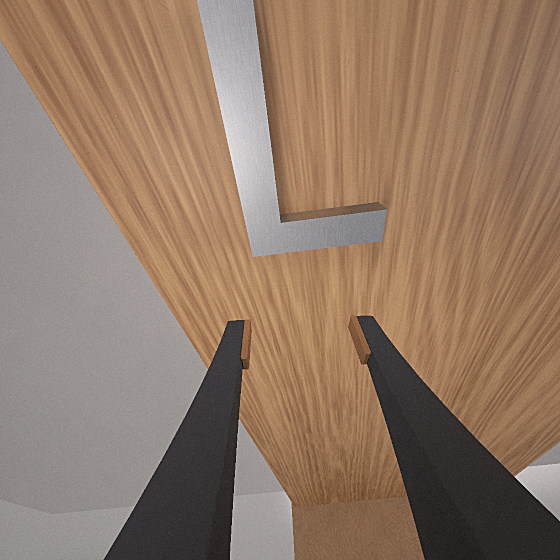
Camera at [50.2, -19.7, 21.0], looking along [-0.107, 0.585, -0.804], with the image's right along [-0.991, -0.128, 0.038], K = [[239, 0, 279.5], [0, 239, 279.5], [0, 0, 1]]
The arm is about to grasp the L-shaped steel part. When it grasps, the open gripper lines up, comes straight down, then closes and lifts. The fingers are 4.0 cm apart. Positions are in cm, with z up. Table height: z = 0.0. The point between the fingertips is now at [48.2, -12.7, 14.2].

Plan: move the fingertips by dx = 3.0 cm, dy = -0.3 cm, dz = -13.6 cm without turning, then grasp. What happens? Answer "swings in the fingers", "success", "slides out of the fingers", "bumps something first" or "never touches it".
bumps something first

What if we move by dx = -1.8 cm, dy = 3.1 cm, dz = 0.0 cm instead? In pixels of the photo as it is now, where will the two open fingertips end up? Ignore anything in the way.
[283, 370] and [364, 367]

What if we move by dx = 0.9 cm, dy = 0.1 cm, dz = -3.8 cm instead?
[237, 271] and [312, 269]

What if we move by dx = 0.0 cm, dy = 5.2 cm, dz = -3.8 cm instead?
[250, 336] and [310, 333]
